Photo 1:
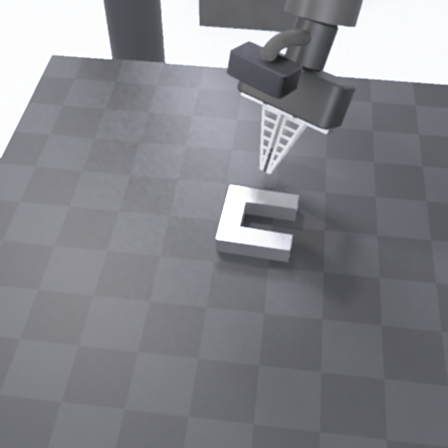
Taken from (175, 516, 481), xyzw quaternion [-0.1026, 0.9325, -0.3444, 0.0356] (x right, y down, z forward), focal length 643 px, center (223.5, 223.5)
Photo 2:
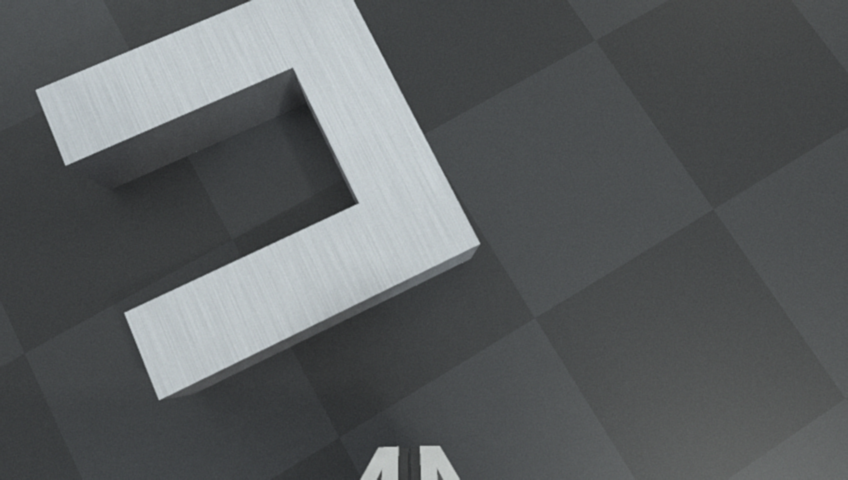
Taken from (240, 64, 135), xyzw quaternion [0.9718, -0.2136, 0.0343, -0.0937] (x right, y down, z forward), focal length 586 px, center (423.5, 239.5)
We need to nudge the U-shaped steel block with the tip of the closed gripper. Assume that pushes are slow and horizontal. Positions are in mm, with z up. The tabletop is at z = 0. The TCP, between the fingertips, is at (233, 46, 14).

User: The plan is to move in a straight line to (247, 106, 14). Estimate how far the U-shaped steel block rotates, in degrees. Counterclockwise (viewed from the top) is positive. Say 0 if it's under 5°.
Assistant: 14

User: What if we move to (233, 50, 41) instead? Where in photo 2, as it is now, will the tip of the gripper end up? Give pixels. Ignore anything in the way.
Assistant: (400, 466)
